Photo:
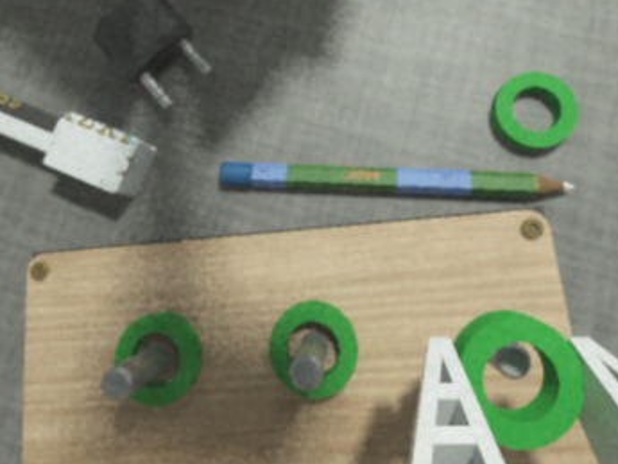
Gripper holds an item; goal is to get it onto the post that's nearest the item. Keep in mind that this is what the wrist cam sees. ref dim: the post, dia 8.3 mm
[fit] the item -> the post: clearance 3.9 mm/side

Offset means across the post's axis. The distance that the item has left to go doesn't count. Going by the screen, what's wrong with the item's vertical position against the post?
It's low

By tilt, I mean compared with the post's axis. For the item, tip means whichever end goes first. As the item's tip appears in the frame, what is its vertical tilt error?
Tip tilted up

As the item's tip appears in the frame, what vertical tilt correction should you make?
Tip tilted down

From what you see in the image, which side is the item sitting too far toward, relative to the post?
The left

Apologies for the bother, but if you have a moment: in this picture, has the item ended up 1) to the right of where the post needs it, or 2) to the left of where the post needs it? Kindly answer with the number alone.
2

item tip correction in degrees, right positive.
8

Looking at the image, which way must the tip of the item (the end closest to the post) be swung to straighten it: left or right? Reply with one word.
right
